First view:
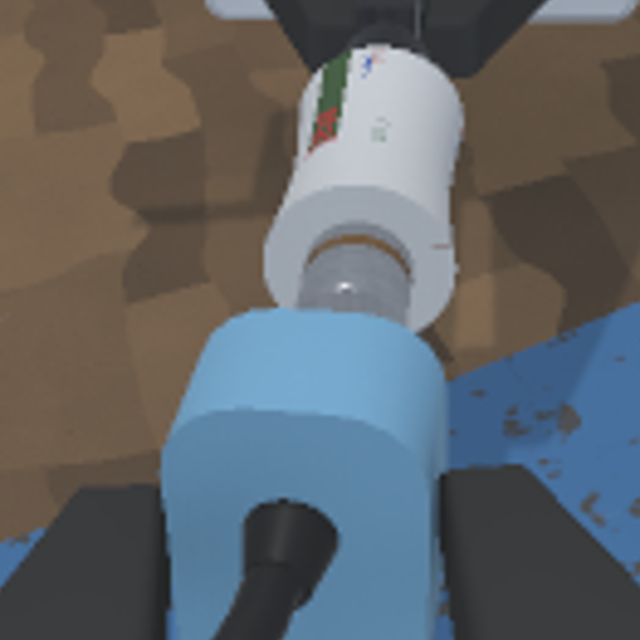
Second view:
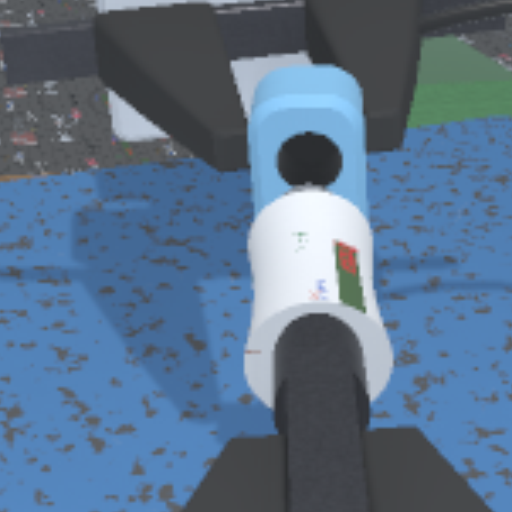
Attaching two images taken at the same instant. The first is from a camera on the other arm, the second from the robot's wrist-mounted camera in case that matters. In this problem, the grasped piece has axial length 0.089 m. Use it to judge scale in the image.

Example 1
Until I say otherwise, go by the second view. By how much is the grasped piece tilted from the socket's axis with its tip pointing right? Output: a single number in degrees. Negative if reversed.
-3
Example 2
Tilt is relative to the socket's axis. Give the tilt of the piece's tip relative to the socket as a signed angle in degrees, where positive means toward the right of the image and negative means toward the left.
-3°
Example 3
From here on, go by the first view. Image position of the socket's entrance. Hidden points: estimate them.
[322, 418]
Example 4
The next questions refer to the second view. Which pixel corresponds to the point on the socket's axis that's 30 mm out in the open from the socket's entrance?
[305, 245]
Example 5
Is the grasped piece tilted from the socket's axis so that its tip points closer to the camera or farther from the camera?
farther
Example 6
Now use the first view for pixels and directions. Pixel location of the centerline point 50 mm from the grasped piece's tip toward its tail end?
[384, 101]
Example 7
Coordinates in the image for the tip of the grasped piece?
[348, 334]
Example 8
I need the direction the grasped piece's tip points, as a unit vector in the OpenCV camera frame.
[-0.12, 0.35, -0.93]
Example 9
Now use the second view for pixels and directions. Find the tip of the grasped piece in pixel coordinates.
[308, 211]
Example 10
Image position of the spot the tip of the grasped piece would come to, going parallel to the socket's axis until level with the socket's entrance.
[310, 170]
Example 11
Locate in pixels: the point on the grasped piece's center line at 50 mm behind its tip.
[320, 387]
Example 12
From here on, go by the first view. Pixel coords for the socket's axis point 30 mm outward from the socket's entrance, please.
[368, 246]
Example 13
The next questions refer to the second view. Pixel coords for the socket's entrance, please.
[309, 162]
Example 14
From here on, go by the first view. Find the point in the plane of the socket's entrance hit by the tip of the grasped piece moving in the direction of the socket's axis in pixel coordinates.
[322, 433]
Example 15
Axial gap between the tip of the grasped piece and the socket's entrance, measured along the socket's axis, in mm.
16.0 mm
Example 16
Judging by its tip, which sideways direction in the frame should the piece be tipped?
Left
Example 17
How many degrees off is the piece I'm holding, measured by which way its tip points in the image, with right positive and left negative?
3°
